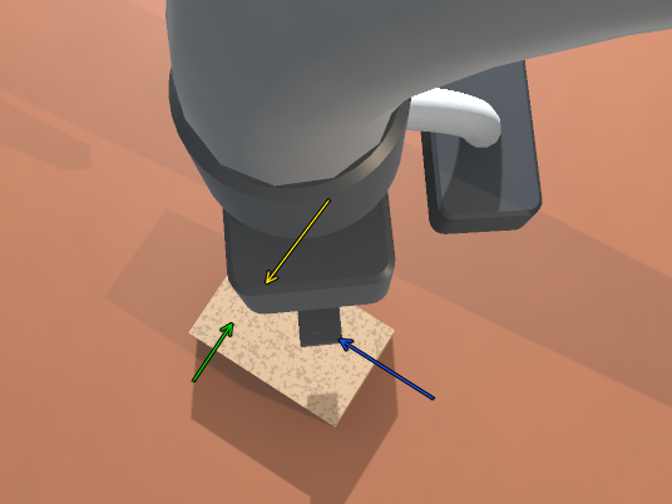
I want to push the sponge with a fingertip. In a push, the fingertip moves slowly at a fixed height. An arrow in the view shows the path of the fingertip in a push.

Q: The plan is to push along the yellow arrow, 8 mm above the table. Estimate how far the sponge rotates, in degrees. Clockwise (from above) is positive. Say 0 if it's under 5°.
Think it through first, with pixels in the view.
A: The push goes from [328, 200] to [266, 282].
In the view, it goes mostly down.
The center of mass is at [293, 334].
The push's line passes left of the center of mass.
Pushing down, left of the center of mass, turns it counterclockwise.
Answer: -19
